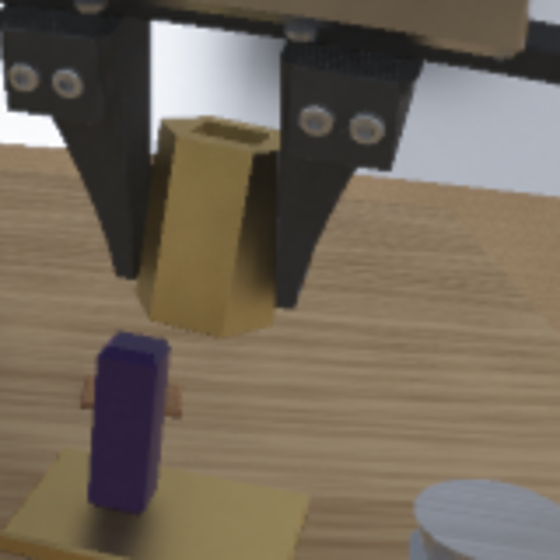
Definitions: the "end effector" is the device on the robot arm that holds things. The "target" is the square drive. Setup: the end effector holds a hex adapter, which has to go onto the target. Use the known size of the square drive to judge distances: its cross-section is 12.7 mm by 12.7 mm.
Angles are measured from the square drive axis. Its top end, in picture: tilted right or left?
right

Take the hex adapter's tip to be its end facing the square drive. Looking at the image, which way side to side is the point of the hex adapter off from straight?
Left

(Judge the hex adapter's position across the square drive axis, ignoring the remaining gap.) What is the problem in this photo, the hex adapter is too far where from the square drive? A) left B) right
B

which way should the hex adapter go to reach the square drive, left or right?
left

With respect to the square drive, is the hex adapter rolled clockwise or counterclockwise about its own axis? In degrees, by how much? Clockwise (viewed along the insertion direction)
Clockwise, 3°

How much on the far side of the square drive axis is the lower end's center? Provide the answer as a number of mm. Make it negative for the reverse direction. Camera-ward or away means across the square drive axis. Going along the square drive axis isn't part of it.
-6.5

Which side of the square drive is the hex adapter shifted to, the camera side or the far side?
The camera side, 6.5 mm.
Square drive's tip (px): (135, 341)
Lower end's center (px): (202, 310)
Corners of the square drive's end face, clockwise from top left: (118, 328), (166, 337), (153, 355), (103, 346)
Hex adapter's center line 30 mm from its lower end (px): (226, 161)
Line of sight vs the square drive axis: 68°
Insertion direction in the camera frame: [-0.12, 0.93, 0.35]
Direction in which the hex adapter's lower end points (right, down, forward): [-0.17, 0.92, 0.36]
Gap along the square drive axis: 10.7 mm
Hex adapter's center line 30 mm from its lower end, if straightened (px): (219, 160)
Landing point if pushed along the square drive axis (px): (197, 360)
